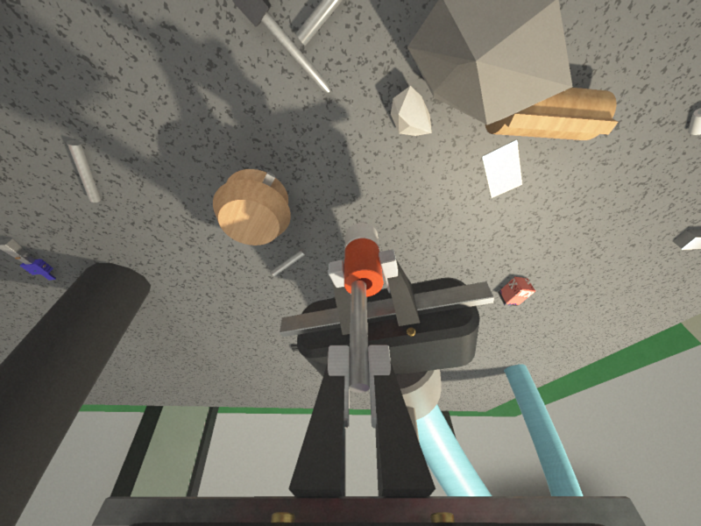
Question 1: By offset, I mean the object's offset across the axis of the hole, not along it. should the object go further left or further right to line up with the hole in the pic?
further right
